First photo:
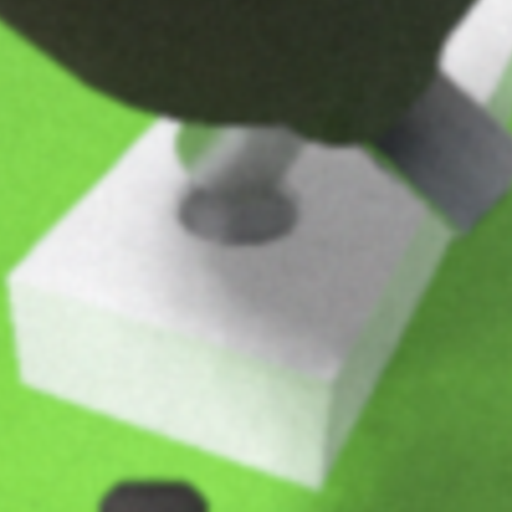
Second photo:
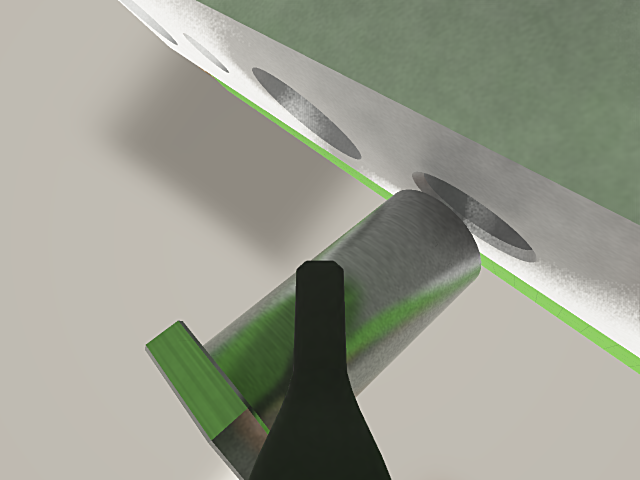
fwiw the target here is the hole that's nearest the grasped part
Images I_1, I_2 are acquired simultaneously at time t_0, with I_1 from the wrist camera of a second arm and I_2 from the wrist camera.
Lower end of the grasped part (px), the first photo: [226, 157]
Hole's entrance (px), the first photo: [238, 205]
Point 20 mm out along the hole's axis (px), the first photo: [240, 123]
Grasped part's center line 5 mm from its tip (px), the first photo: [236, 142]
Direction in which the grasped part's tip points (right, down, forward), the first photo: [-0.38, 0.50, 0.78]
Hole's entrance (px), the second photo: [470, 217]
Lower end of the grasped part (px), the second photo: [430, 238]
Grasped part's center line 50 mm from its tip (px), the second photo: [240, 406]
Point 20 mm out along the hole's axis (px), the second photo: [405, 298]
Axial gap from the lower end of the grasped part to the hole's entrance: 7.1 mm
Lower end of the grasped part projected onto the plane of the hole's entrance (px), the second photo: [452, 212]
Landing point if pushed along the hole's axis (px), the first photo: [226, 185]

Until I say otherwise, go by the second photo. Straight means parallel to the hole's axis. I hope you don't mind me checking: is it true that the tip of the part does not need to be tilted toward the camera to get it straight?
No

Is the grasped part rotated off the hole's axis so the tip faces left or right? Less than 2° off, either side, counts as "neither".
Right

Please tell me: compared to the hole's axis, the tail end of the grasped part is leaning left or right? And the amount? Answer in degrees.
Left, 8°

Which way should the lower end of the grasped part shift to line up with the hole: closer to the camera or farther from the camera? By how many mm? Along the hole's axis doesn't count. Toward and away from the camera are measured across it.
Closer, 6.9 mm

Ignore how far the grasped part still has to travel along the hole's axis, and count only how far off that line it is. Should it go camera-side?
Yes.
